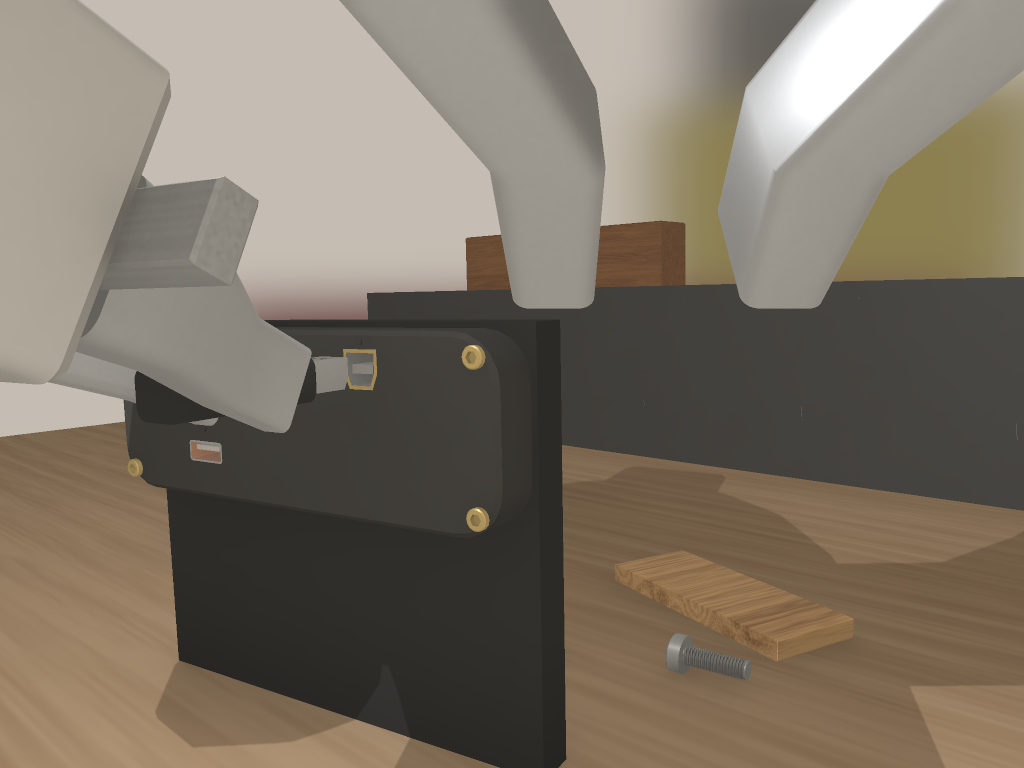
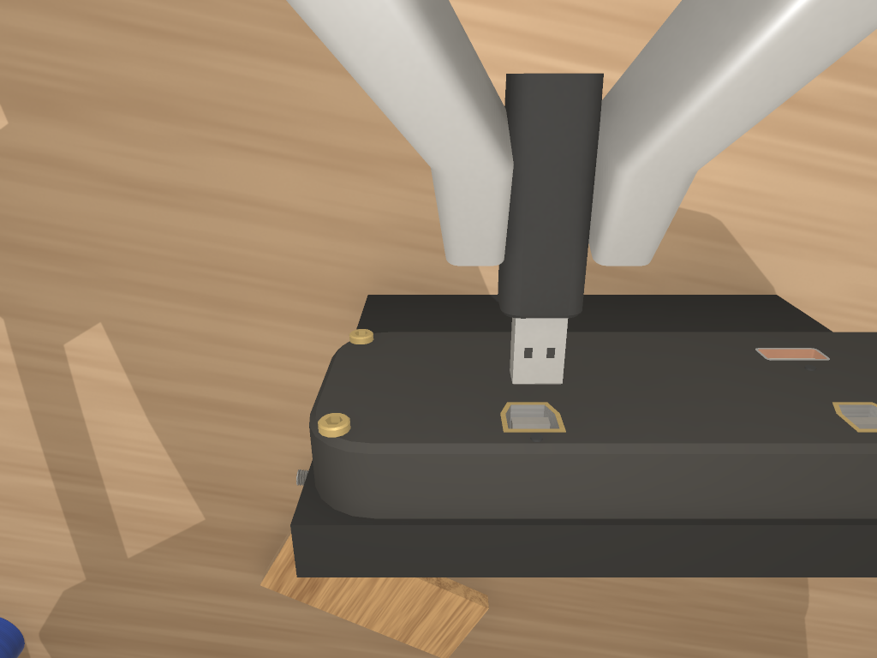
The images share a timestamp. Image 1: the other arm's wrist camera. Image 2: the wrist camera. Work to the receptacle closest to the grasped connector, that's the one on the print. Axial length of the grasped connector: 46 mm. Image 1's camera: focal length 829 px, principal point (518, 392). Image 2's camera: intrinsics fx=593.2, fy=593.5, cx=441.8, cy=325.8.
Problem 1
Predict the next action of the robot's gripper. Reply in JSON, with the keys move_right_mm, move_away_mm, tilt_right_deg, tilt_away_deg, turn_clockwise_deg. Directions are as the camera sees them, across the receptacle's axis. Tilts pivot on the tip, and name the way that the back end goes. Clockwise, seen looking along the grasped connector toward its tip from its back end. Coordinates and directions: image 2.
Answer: {"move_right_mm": -0.1, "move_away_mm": 0.0, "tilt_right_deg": 0, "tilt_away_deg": 0, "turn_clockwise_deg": 0}
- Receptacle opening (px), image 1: (360, 369)
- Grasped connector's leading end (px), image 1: (335, 372)
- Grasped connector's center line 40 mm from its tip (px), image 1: (184, 392)
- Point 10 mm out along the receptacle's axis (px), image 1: (330, 373)
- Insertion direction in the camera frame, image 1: [0.52, -0.11, 0.85]
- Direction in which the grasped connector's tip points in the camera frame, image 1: [0.52, -0.11, 0.85]
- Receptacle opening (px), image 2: (530, 416)
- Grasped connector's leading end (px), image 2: (534, 374)
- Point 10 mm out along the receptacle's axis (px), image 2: (534, 364)
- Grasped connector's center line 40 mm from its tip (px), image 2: (550, 119)
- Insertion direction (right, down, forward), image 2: [0.00, 0.92, 0.39]
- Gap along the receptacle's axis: 8 mm
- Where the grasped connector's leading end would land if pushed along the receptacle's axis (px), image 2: (531, 416)
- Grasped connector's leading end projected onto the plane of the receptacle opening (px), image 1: (360, 369)
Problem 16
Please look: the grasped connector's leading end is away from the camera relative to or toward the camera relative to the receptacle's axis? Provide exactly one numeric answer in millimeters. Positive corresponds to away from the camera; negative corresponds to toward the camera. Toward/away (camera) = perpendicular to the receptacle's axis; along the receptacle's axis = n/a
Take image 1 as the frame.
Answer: 0
